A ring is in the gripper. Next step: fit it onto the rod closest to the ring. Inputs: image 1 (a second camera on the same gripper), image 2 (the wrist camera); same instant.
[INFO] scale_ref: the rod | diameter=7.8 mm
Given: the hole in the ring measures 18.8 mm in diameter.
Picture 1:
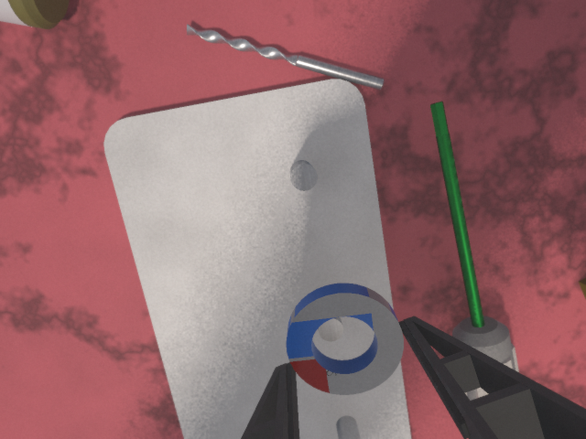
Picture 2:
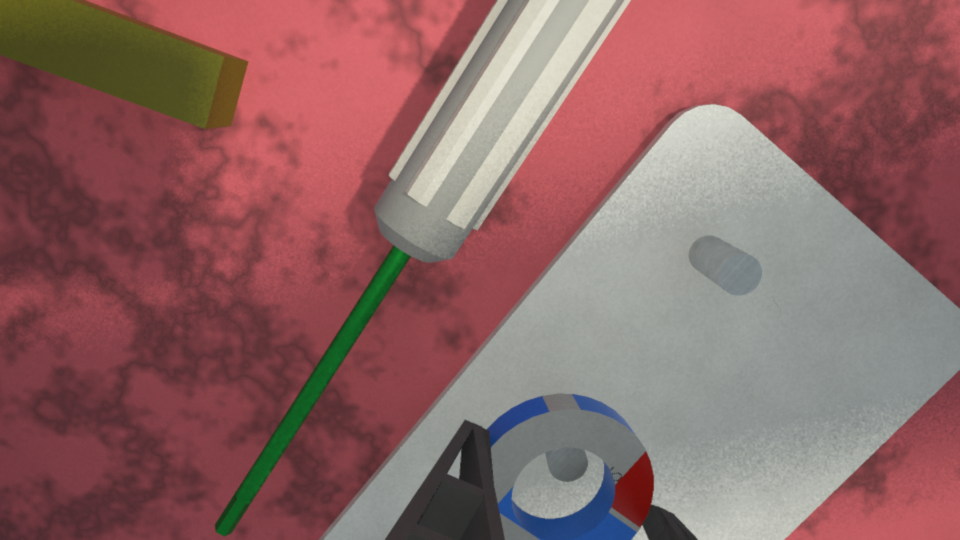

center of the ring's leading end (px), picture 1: (342, 333)
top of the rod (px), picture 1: (331, 330)
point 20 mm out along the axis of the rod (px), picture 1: (339, 366)
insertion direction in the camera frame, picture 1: [-0.02, -0.21, 0.98]
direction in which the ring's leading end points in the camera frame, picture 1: [0.04, -0.28, 0.96]
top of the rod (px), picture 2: (568, 464)
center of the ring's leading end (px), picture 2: (555, 474)
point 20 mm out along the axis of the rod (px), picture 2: (585, 529)
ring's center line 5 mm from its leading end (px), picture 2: (561, 489)
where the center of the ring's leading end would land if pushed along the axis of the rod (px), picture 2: (551, 459)
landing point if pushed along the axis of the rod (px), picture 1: (340, 324)

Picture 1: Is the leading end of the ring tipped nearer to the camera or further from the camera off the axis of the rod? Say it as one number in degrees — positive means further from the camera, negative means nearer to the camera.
-3

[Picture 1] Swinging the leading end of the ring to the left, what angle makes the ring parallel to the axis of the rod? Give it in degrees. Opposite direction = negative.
5

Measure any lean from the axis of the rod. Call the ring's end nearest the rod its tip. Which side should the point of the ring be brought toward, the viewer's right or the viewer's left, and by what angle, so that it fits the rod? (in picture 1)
The viewer's left, 5°

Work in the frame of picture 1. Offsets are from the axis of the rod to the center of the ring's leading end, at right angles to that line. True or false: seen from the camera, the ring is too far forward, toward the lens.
True

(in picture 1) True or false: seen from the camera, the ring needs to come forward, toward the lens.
False

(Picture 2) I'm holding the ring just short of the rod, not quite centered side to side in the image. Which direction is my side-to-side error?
Leftward.

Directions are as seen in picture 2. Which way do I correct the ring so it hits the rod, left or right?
right
